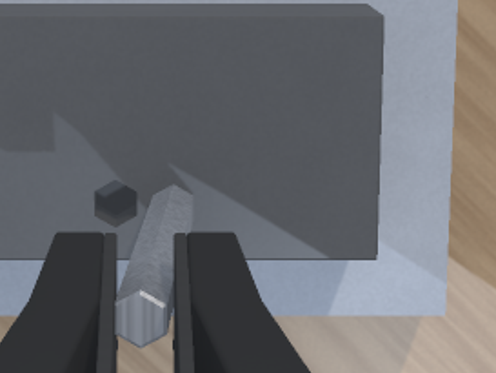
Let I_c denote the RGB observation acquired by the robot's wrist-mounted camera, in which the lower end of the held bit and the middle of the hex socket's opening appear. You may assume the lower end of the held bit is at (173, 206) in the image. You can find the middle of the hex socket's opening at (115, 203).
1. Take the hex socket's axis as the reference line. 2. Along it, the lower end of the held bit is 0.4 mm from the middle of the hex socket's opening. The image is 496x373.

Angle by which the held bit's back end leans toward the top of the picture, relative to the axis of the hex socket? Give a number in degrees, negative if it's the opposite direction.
0
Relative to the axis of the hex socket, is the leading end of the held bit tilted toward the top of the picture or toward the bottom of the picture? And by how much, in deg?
0°
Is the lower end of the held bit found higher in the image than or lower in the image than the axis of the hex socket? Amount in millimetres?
Lower, 0.4 mm
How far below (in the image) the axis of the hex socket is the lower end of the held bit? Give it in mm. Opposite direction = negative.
0.4
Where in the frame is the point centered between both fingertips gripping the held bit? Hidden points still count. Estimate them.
(145, 291)
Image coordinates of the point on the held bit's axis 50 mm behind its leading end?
(146, 298)
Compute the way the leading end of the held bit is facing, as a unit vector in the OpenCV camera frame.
[0.08, -0.21, 0.97]
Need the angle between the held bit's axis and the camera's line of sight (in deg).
13°
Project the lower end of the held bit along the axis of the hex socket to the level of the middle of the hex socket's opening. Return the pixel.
(173, 206)
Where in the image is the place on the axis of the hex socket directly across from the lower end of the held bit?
(115, 204)
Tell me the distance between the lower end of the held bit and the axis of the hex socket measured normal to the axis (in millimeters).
8.8 mm
